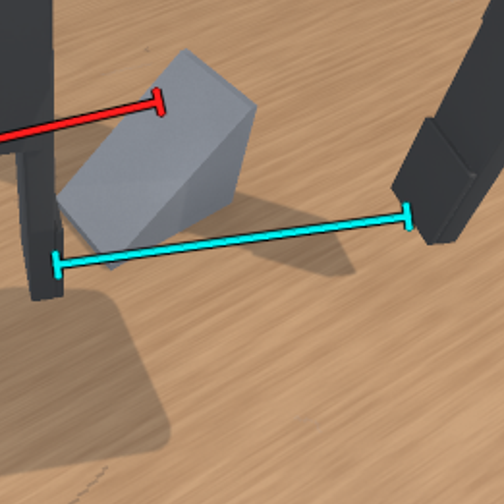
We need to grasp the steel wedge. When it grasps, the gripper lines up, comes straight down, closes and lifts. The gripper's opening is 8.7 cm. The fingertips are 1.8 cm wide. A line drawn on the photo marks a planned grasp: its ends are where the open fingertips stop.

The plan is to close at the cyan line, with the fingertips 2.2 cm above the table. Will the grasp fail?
Yes.
